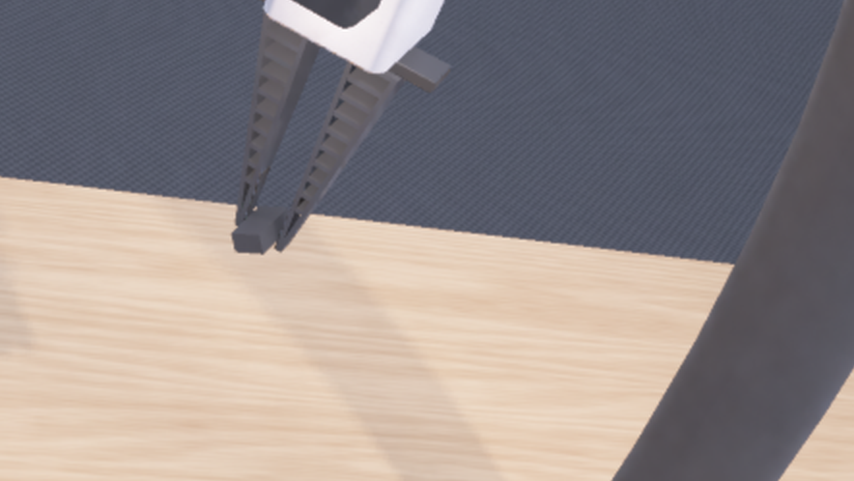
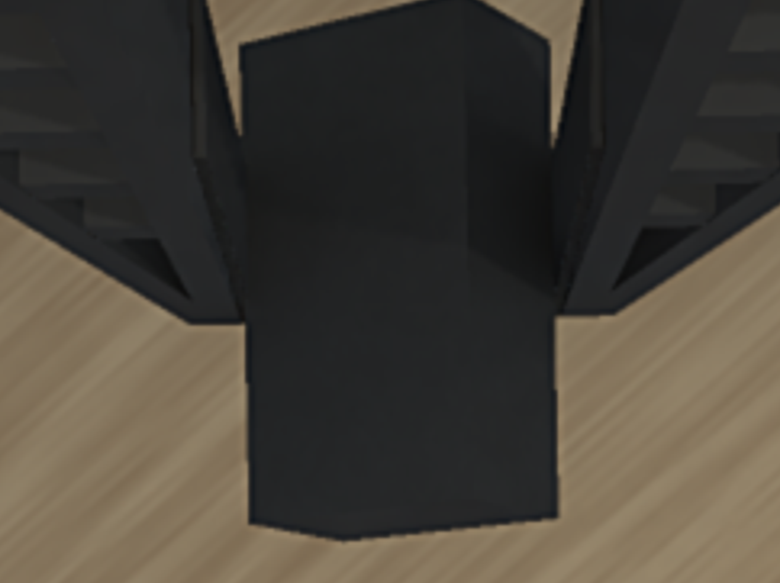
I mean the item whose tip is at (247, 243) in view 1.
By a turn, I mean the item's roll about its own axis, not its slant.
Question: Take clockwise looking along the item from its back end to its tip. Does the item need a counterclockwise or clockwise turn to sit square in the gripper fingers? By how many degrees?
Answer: counterclockwise, 32 degrees
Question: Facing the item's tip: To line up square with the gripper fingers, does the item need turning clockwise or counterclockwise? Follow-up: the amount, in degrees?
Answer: clockwise, 32 degrees
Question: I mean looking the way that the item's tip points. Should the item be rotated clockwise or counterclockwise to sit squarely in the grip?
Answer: counterclockwise
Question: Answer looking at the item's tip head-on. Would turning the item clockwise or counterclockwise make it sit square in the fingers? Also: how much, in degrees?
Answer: clockwise, 32 degrees
